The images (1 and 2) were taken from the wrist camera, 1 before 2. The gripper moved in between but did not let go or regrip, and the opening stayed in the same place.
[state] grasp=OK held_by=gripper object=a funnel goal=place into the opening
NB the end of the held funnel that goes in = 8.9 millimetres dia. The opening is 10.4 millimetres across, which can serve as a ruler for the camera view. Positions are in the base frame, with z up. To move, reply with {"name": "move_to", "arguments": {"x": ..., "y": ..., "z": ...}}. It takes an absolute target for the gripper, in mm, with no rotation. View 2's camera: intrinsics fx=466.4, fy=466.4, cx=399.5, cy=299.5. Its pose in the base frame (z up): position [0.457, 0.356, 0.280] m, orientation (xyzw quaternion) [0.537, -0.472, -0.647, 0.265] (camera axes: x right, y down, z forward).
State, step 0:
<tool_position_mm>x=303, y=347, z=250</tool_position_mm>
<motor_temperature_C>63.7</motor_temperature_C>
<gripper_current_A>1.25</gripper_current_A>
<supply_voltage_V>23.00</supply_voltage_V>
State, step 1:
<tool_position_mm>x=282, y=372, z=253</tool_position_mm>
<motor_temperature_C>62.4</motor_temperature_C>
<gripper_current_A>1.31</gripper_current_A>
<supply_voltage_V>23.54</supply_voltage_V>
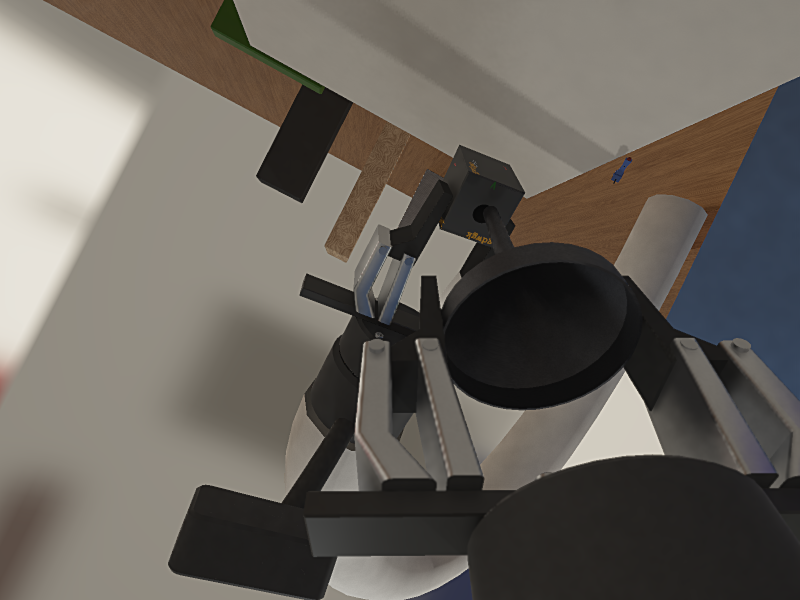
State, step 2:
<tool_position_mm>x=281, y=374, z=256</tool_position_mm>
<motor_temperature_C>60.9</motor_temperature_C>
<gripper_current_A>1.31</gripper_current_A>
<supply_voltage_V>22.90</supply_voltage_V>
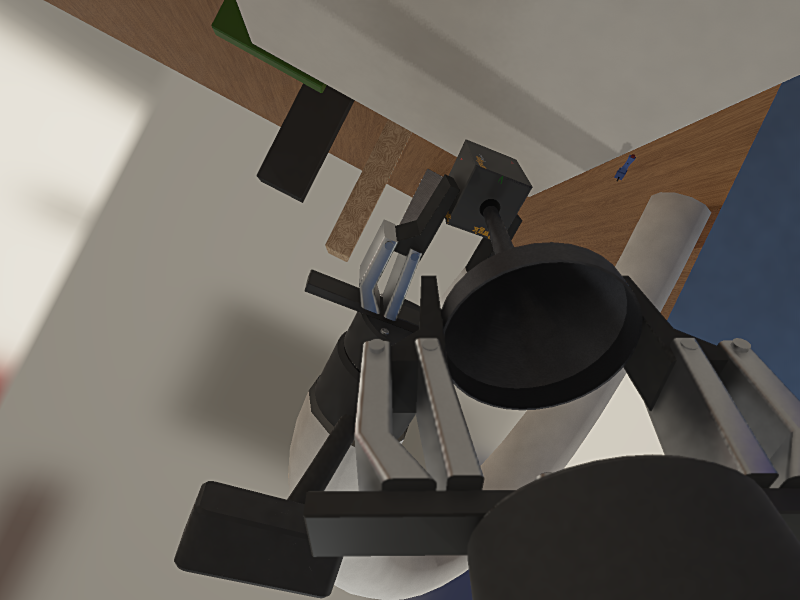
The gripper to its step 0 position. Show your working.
Now at x=281, y=374, z=256
Move by x=22, y=-27, z=-6
x: 281 + 22 = 303
y: 374 - 27 = 347
z: 256 - 6 = 250
Final answer: {"name": "move_to", "arguments": {"x": 303, "y": 347, "z": 250}}

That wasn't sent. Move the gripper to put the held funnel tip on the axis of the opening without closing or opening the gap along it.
{"name": "move_to", "arguments": {"x": 281, "y": 373, "z": 256}}

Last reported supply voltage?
22.90 V
